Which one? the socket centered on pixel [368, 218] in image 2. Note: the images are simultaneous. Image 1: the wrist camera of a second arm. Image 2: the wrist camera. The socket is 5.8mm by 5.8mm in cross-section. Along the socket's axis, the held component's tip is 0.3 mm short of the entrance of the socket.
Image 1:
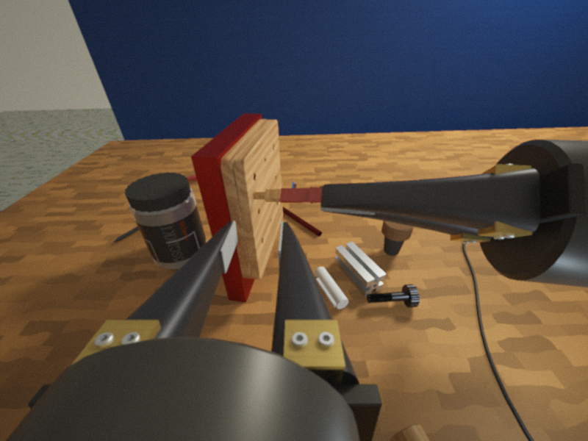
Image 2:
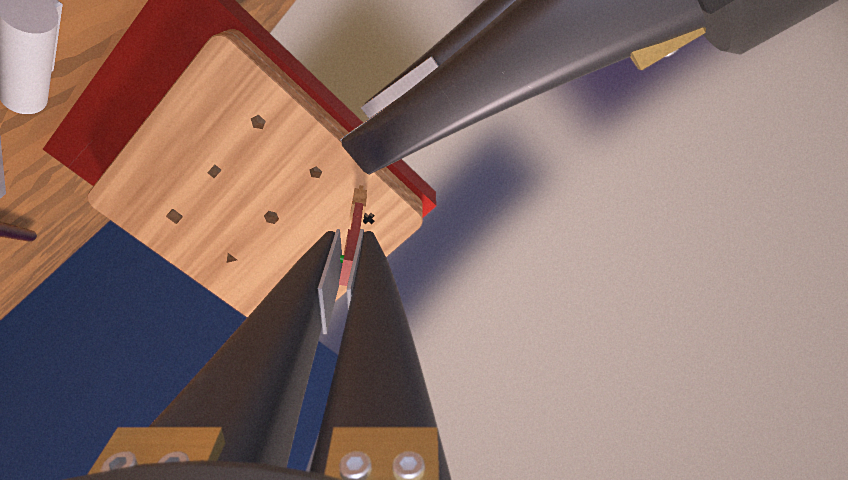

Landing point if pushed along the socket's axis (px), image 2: [360, 190]

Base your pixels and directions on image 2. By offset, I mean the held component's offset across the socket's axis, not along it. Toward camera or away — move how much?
11.6 mm away from the camera.

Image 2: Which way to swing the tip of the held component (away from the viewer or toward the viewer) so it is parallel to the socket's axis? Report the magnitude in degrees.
3 deg away

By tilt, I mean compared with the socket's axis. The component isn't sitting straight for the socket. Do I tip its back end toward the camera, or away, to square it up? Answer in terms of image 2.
Toward
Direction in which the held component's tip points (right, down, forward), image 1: [-0.99, -0.01, 0.17]
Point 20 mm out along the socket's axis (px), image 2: [363, 241]

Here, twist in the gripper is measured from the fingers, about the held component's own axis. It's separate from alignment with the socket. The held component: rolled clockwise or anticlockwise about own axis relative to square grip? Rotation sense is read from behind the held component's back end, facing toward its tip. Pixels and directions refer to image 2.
Clockwise

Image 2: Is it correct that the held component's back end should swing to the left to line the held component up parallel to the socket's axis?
Yes

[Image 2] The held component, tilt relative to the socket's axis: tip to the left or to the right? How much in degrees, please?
3 deg left
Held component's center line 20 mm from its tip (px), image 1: [282, 195]
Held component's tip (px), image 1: [254, 195]
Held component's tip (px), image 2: [360, 190]

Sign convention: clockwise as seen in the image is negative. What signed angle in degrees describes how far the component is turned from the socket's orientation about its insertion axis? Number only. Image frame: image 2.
32

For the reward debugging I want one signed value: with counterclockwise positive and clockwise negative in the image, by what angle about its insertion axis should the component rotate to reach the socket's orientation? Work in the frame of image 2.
-32°
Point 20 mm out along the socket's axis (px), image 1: [283, 178]
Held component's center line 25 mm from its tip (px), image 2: [356, 221]
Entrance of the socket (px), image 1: [254, 176]
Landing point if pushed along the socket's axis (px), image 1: [253, 195]
